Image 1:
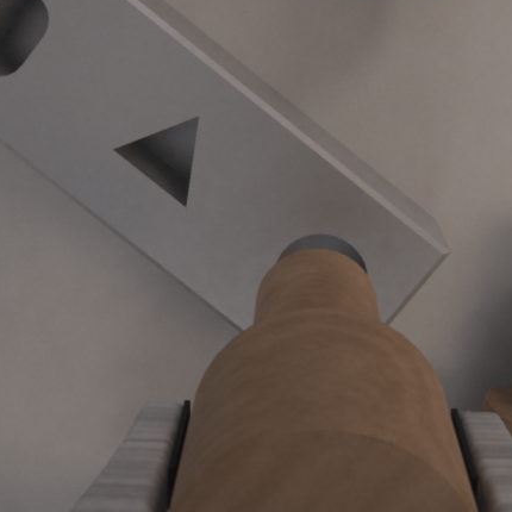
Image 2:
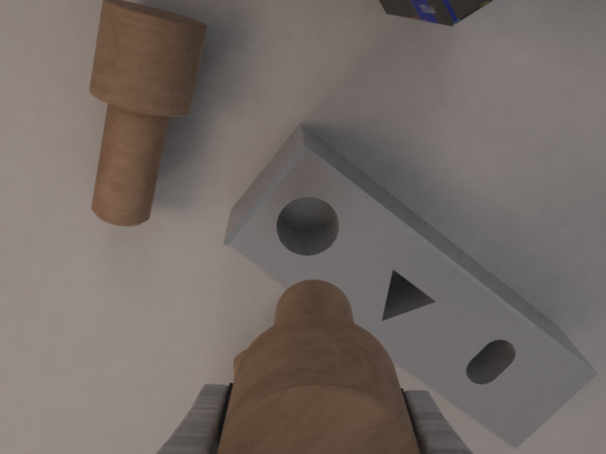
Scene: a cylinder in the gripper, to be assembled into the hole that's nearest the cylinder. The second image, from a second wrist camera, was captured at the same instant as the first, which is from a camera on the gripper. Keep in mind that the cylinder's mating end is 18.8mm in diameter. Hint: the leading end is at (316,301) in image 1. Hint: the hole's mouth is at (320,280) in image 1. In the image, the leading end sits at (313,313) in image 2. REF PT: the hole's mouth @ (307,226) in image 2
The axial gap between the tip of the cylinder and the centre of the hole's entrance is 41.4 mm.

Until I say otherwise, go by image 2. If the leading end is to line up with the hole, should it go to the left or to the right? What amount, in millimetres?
1.2 mm right
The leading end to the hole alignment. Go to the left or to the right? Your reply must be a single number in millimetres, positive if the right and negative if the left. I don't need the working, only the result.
1.2
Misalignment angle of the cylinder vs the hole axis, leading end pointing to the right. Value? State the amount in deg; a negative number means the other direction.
2
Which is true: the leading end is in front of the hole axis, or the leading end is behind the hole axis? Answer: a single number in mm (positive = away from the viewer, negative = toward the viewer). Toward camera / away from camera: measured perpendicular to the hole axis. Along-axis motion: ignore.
7.4
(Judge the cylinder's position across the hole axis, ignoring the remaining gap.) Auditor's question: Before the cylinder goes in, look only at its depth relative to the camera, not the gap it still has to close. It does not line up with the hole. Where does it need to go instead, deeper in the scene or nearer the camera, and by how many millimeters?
Nearer the camera, 7.4 mm
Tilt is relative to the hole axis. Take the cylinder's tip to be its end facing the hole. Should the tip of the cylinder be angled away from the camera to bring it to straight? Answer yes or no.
no
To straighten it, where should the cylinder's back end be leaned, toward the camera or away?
It should be leaned away from the camera.
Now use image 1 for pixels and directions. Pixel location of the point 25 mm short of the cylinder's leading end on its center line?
(318,372)
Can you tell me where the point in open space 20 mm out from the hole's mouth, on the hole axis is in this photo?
(317,309)
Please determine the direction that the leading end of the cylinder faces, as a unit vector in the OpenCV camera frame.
[0.00, -0.24, 0.97]
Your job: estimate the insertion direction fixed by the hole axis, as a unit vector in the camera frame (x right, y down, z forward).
[0.04, -0.13, 0.99]
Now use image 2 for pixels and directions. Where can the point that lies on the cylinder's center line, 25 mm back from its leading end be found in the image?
(314,357)
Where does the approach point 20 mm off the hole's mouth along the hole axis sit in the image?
(310,251)
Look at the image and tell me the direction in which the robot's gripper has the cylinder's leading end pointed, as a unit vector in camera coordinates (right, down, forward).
[0.00, -0.24, 0.97]
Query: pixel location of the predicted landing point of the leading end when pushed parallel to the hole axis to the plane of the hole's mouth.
(306,249)
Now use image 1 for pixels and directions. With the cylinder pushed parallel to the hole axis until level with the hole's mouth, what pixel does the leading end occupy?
(322,243)
